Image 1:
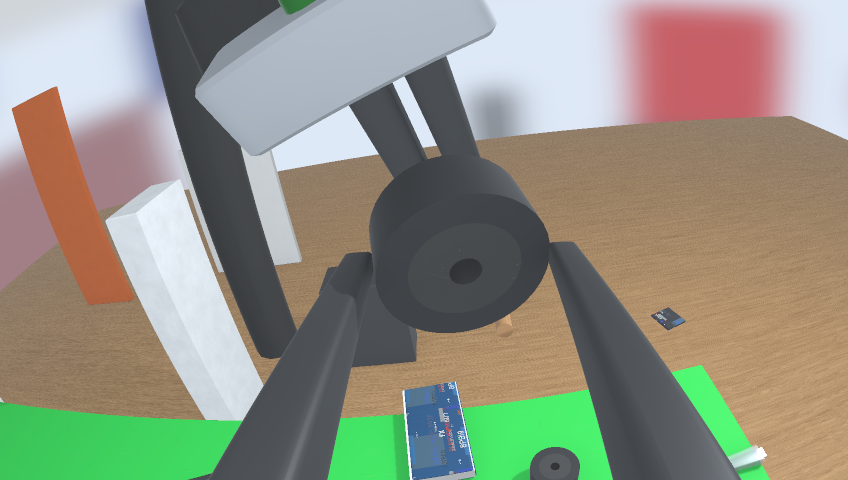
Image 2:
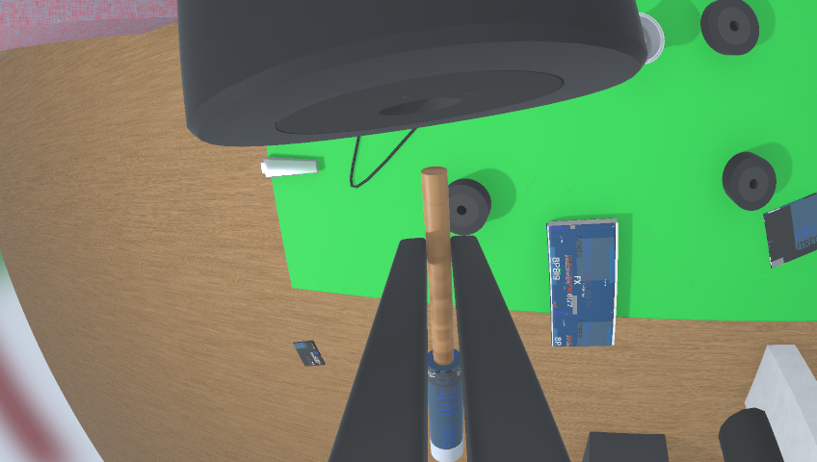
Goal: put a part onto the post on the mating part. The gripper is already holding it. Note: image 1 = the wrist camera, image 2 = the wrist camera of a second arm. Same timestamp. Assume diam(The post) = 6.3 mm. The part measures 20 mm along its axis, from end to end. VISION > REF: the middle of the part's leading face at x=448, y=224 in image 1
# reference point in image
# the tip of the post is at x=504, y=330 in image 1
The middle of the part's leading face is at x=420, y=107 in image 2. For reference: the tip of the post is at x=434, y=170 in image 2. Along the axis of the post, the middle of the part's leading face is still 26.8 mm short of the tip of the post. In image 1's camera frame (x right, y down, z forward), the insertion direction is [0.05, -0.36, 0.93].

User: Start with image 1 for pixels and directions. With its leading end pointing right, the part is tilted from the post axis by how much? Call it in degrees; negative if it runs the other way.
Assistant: -10
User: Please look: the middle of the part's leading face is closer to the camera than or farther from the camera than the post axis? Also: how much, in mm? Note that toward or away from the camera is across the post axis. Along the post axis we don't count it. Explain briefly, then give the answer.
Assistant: Image 1: leading end at x=448, y=224, post at x=504, y=330
Image 2: leading end at x=420, y=107, post at x=434, y=170
Let g be the gap along the axis, d the offset away from image 1's camera, and s the offset to the right in image 1
s ≈ -13.5 mm
In image 1 it looks -31.4 mm out along the axis: 0.55 g + 0.84 d + 0.06 s = -31.4
In image 2 it looks 6.4 mm out along the axis: 0.94 g + 0.33 d + 0.09 s = 6.4
Solving: g = 27.1 mm, d = -54.2 mm
Answer: 54.2 mm closer
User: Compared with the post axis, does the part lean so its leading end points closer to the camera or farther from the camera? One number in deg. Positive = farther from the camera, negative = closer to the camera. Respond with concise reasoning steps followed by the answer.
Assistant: If it were straight, the part would be seen about 19° from end-on
It's seen about 37° from end-on
Its tail end leans 37 - 19 = 18° farther from the camera, so its leading end points closer to the camera
Answer: -18
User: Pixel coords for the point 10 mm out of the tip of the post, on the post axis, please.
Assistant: x=507, y=345
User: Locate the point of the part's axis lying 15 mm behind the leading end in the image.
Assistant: x=461, y=258
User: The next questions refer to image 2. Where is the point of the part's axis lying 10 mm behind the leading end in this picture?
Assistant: x=404, y=13
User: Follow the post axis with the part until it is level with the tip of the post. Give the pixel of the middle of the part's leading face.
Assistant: x=434, y=322
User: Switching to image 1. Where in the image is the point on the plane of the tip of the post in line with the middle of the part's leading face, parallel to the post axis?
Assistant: x=448, y=198
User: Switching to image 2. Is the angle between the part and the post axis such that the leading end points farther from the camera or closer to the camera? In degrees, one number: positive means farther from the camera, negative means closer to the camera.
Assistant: -19
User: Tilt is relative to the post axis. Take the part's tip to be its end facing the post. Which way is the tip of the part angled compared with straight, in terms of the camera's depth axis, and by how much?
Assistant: Toward the camera, 19°
